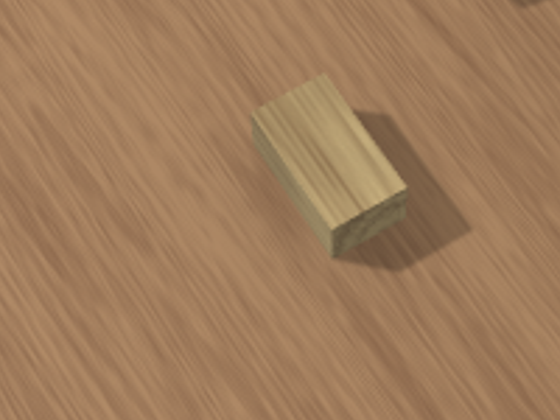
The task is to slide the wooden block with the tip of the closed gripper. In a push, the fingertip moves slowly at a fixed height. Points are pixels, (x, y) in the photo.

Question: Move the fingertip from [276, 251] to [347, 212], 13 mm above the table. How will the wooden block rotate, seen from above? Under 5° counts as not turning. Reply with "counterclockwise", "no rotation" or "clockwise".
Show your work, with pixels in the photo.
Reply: In the photo, it goes mostly right.
The center of mass is at [328, 165].
The push's line passes below the center of mass.
Pushing right, below the center of mass, turns it counterclockwise.
Answer: counterclockwise
